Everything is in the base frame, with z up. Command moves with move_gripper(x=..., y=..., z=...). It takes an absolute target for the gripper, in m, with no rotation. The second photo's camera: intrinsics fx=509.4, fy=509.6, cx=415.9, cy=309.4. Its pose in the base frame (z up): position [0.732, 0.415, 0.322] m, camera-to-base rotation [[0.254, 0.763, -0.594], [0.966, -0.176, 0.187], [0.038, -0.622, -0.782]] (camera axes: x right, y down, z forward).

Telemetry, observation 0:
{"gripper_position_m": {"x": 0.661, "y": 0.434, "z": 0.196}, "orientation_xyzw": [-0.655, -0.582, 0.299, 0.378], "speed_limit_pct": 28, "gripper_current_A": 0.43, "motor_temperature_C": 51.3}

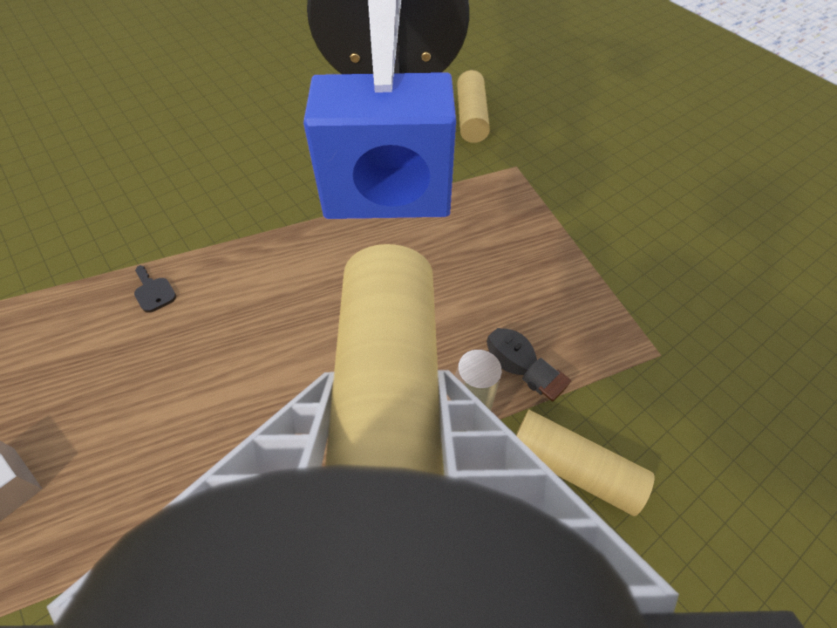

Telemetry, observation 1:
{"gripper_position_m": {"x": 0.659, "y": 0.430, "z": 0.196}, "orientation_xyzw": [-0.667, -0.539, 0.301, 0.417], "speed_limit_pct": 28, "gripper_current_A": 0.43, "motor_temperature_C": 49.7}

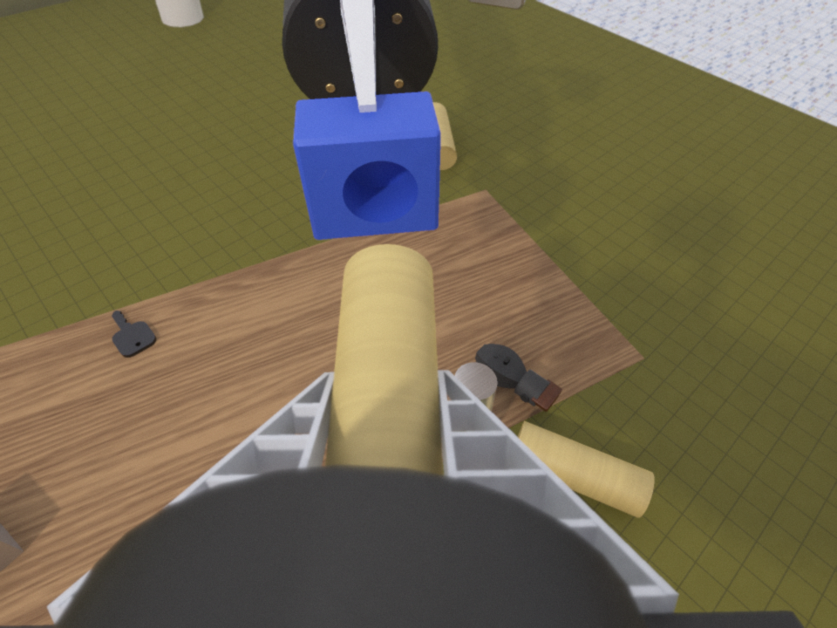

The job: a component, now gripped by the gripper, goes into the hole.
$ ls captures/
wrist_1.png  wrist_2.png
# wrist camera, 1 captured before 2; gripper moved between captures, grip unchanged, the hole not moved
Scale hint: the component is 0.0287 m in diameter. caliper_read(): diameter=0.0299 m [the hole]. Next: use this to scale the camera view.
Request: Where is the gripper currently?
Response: {"x": 0.659, "y": 0.430, "z": 0.196}
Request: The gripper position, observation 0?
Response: {"x": 0.661, "y": 0.434, "z": 0.196}
